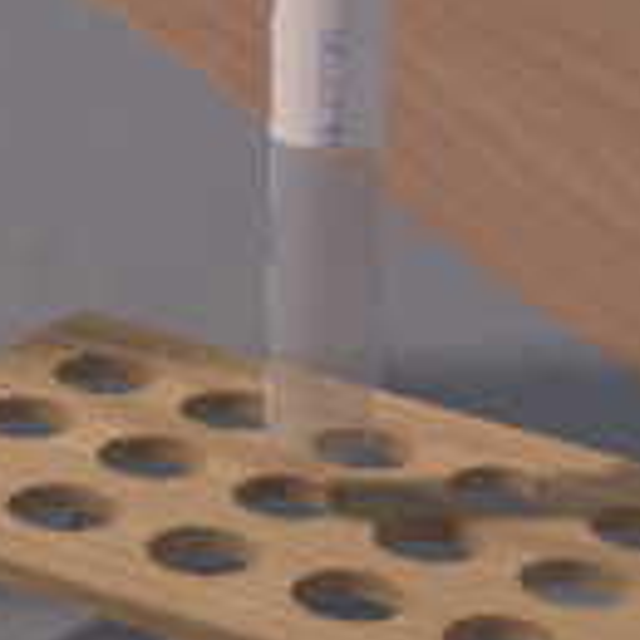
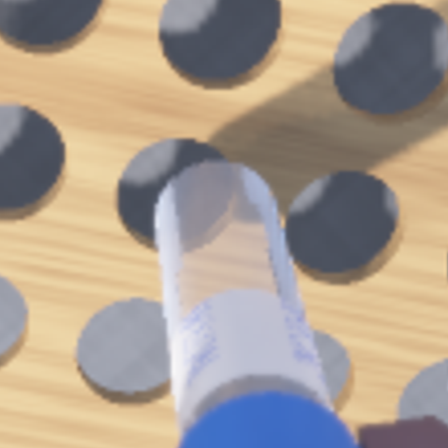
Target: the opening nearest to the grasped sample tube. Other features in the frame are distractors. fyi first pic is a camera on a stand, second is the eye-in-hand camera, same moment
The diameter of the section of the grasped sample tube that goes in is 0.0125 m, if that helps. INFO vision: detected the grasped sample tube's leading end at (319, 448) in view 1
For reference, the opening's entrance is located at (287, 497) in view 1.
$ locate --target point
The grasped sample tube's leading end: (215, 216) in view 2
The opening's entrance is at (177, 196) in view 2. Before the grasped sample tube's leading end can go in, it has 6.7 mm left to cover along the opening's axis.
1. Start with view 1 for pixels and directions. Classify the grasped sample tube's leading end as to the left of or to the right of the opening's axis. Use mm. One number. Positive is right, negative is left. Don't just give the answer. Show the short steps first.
Tip at (319, 448), opening at (287, 497)
Gap along the axis ≈ 6.7 mm
Pushed straight in, it lands at (315, 500)
Its miss has a component of 27.5 px right
Scale that way ≈ 8.63 px/mm
Offset = 27.5 / 8.63 = 3.2 mm
=> 3.2

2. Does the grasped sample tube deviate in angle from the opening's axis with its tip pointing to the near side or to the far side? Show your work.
Tip at (319, 448)
30 mm back along its center line: (326, 195)
If it were straight, that would be at (340, 201)
The difference has a component of 5.8 px to the far side
At about 2.8 px/mm, that's 5.8 / 2.8 = 2.1 mm
Its back end leans asin(2.1 / 30) = 4° that way, so its tip points to the near side
=> near side
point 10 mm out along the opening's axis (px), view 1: (294, 417)
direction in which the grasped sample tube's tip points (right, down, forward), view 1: [-0.04, 0.96, 0.29]
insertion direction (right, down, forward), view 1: [-0.10, 0.93, 0.35]
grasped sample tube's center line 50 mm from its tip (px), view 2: (254, 418)
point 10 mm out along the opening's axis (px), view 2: (188, 233)
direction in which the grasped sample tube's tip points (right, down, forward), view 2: [0.00, -0.44, 0.90]
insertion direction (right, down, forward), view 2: [-0.07, -0.49, 0.87]
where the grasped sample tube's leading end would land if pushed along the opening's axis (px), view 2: (207, 192)
